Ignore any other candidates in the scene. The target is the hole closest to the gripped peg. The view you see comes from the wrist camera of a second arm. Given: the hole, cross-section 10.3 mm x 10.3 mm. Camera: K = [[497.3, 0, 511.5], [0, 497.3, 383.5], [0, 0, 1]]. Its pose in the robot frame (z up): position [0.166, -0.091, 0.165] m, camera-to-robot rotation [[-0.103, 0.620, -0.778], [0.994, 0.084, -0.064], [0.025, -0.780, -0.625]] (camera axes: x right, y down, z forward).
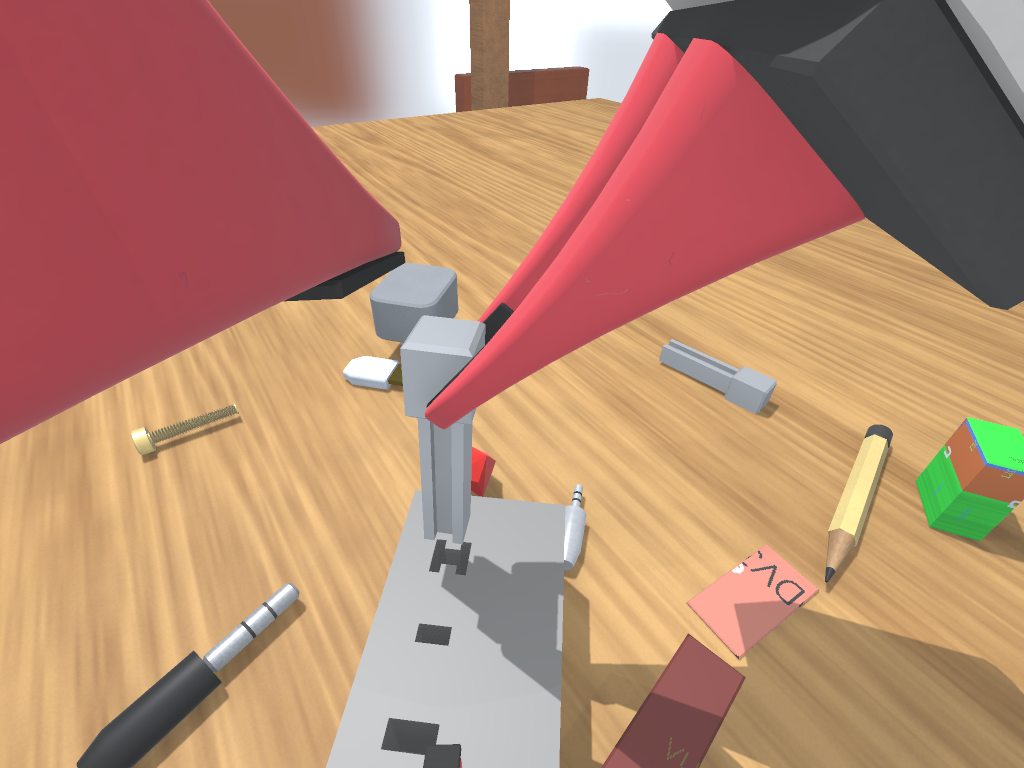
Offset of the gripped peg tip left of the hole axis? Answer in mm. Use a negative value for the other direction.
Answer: 0.0
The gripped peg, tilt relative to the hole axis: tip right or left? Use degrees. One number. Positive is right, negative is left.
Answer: -3
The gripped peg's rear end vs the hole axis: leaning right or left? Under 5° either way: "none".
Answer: none
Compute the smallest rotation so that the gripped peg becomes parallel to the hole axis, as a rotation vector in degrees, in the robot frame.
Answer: [1, 5, 0]
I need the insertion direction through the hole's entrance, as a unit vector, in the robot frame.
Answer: [0.00, 0.00, -1.00]
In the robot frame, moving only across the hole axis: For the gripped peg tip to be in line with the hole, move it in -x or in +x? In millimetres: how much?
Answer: 0.0 mm
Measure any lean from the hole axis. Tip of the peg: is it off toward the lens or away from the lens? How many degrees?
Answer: Toward the lens, 5°
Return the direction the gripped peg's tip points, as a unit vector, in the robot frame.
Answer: [0.10, -0.03, -1.00]
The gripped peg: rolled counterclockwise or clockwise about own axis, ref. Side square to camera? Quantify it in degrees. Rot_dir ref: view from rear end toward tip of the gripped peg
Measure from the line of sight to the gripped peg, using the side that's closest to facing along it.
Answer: Clockwise, 14°
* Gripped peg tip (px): (448, 526)
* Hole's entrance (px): (450, 556)
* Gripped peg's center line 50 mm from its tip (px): (445, 365)
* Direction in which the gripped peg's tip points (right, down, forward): [-0.06, 0.83, 0.55]
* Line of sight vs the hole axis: 32°
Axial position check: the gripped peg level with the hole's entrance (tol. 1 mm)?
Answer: No
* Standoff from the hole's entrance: 14.4 mm
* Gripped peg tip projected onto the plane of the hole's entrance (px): (450, 556)
